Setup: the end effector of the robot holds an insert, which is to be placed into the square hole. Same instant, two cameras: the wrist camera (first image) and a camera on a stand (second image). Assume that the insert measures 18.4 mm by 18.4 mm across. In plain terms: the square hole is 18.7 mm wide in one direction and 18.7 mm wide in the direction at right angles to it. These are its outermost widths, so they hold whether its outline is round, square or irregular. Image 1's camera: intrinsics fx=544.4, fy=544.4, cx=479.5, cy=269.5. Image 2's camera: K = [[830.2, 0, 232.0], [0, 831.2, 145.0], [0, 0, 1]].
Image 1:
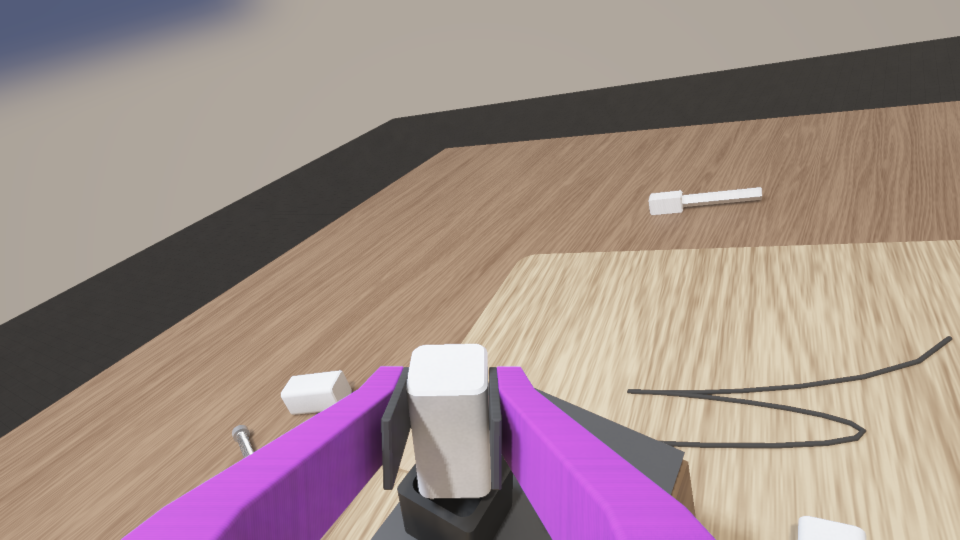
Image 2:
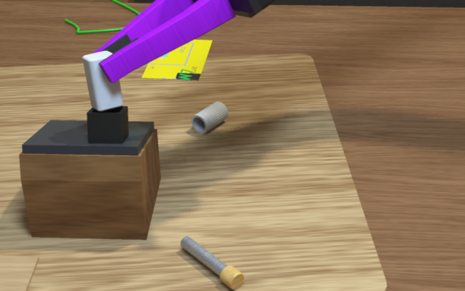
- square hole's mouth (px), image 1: x=456, y=475
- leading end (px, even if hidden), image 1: x=456, y=470
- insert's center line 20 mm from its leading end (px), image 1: x=451, y=413
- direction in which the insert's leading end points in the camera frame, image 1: [0.03, 0.88, 0.48]
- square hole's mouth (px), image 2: x=107, y=109
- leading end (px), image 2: x=107, y=105
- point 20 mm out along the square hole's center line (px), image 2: x=106, y=80
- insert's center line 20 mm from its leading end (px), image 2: x=102, y=77
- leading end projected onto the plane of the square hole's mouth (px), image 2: x=107, y=109
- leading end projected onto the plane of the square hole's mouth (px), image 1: x=456, y=475
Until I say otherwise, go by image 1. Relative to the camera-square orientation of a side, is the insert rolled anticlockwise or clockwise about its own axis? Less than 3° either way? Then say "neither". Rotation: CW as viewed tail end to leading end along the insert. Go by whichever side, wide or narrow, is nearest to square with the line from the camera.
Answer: clockwise
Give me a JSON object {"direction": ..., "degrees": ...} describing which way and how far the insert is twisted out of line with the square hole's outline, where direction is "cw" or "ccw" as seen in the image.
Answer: {"direction": "ccw", "degrees": 31}
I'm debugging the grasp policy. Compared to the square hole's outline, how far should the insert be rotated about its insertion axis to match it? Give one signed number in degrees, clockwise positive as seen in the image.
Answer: 31°
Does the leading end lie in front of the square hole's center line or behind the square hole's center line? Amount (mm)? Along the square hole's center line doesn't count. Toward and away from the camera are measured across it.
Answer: 0.0 mm
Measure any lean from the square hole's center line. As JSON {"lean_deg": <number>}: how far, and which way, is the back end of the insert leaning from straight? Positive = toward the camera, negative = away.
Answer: {"lean_deg": -8}
